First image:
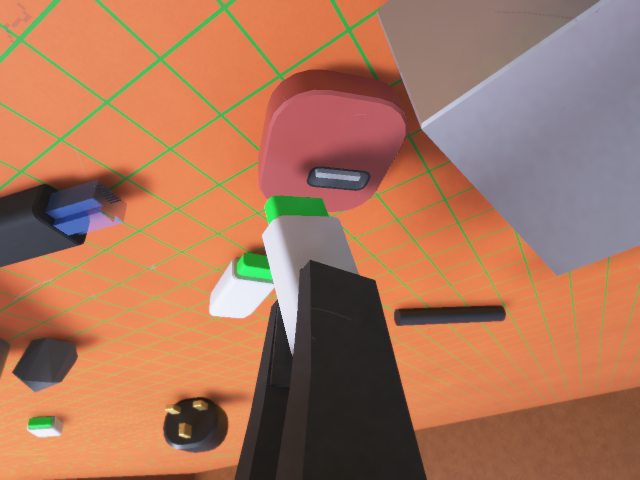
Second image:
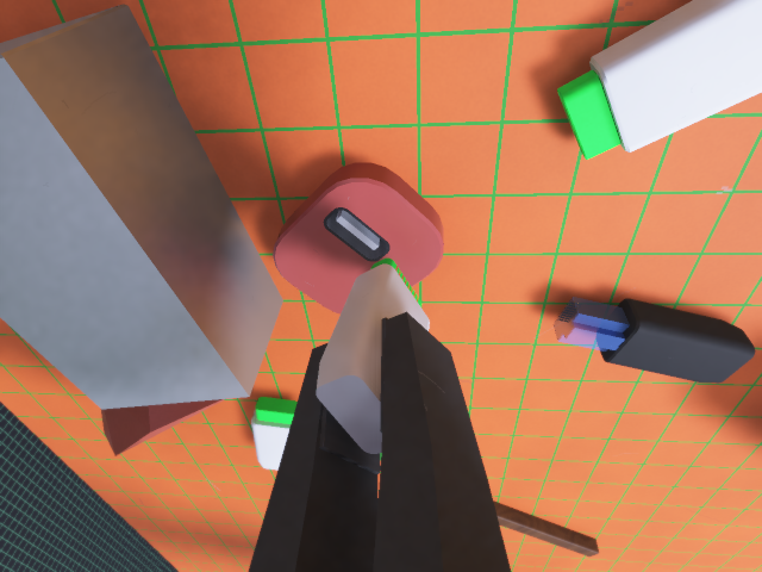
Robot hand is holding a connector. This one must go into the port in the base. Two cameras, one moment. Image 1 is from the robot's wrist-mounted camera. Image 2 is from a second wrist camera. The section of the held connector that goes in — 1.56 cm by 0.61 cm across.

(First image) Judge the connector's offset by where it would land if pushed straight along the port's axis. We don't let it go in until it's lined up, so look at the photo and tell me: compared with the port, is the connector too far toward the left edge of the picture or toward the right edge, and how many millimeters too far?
Toward the left edge, 12.6 mm
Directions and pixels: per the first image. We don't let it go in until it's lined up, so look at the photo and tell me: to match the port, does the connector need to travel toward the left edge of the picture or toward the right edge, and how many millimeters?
Toward the right edge, 12.6 mm
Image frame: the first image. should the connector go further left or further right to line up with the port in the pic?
further right
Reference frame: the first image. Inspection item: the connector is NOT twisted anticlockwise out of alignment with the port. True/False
True
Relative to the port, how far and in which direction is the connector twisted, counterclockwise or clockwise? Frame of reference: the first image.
It's twisted 12° clockwise.
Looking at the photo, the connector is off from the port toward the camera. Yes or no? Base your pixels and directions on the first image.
Yes
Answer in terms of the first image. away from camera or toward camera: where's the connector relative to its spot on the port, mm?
toward camera, 3.3 mm
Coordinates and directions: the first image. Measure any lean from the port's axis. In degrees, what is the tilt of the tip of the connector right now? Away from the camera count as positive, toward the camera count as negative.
-8°
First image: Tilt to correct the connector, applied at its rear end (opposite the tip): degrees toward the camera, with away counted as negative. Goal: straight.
8°
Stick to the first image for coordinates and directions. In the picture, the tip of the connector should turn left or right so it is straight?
right
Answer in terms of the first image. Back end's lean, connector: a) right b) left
a
